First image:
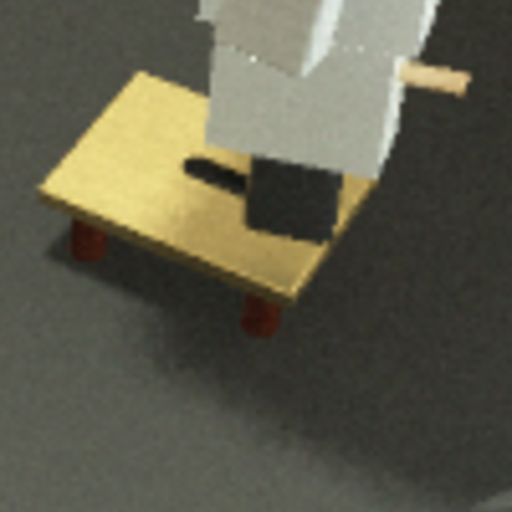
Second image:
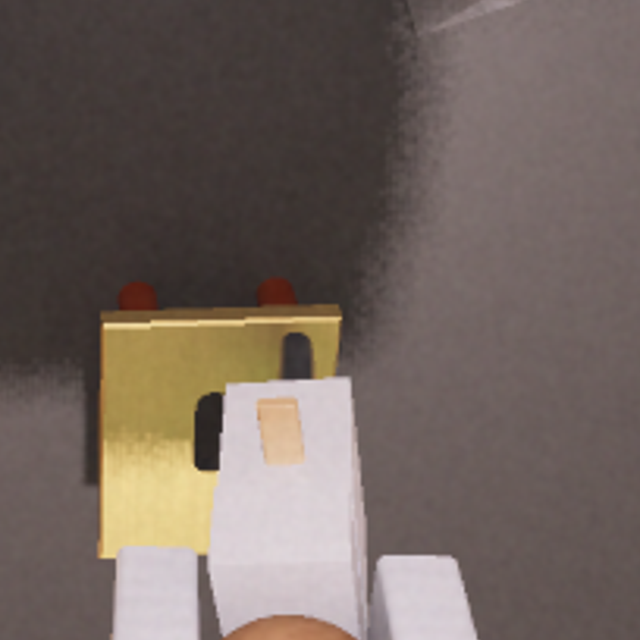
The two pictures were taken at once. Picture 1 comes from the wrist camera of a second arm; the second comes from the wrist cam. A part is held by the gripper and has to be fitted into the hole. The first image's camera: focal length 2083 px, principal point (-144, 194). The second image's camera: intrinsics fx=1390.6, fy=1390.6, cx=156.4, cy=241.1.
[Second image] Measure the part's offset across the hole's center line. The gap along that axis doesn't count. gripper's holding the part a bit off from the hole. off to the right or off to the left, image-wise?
to the right
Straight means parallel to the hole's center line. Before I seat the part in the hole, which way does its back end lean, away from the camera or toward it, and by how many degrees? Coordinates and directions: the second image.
Away from the camera, by 3 degrees.
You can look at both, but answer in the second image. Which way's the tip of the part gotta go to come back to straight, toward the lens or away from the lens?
Away
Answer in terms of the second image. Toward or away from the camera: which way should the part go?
Away from the camera
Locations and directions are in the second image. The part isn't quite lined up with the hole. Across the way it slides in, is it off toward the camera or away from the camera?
toward
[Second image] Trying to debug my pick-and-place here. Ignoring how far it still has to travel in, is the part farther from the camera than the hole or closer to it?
Closer
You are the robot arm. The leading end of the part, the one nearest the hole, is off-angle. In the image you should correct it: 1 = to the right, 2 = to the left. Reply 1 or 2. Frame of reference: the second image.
2
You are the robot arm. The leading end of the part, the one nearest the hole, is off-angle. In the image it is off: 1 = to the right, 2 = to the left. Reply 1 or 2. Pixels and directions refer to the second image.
1
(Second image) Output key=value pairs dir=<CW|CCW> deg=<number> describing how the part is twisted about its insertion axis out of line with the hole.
dir=CCW deg=11
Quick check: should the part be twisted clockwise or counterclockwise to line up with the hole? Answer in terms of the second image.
clockwise
